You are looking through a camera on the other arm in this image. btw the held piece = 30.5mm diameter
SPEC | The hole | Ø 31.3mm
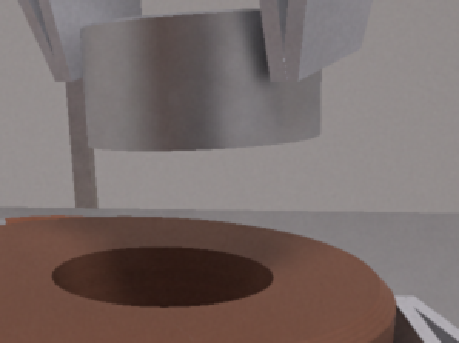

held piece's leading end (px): [202, 138]
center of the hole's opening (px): [161, 272]
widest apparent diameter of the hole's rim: 222 px
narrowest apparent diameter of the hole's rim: 60 px
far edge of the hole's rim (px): [164, 246]
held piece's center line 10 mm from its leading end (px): [200, 60]
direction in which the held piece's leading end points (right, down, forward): [0.06, 0.96, 0.26]
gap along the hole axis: 19.0 mm
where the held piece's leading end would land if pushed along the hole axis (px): [199, 275]

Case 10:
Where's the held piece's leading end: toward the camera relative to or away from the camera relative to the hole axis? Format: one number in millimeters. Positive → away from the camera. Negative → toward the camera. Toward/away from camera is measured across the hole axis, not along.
-1.2

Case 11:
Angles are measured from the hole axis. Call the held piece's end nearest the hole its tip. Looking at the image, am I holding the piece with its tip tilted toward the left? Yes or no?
No

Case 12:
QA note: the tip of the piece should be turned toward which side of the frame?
Left
